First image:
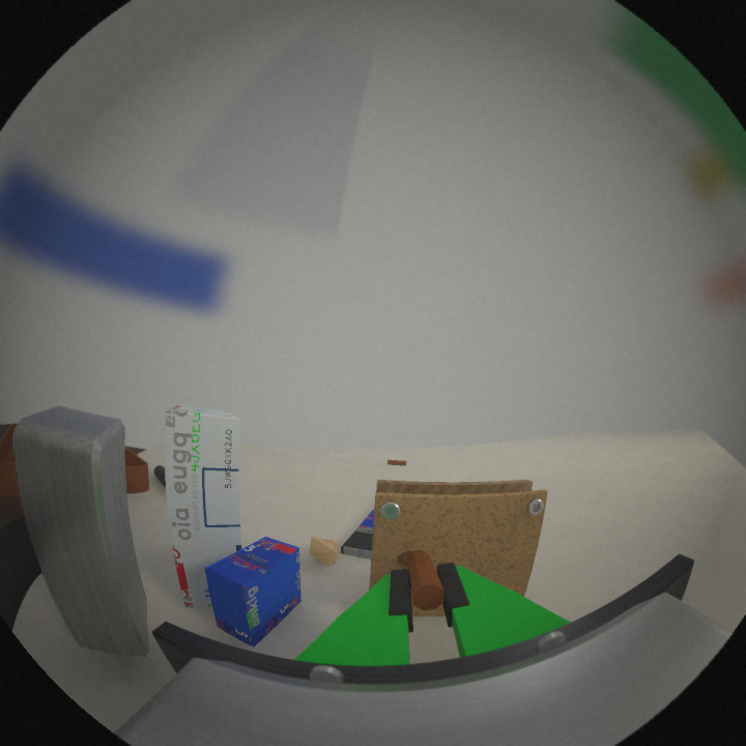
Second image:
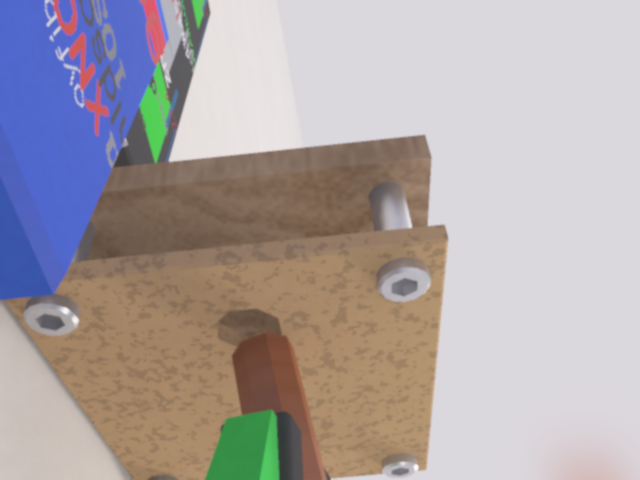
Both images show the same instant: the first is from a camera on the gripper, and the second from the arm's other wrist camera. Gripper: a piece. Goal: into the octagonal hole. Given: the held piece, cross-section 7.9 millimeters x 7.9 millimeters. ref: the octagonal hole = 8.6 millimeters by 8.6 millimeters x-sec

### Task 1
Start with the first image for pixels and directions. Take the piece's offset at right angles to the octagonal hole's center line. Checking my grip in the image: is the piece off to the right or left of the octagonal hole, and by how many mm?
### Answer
Right, 3.3 mm
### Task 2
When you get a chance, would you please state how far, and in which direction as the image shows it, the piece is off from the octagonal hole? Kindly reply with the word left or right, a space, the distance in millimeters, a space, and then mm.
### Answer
right 3.3 mm
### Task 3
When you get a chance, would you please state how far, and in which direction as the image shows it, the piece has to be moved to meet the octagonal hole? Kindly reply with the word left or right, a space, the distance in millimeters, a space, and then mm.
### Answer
left 3.3 mm
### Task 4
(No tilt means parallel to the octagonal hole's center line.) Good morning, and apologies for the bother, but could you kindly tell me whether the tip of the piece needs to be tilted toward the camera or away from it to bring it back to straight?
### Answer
Toward
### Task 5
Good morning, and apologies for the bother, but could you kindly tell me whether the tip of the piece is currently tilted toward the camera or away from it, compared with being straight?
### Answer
Away
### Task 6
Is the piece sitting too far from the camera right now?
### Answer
No
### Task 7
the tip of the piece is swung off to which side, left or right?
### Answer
left
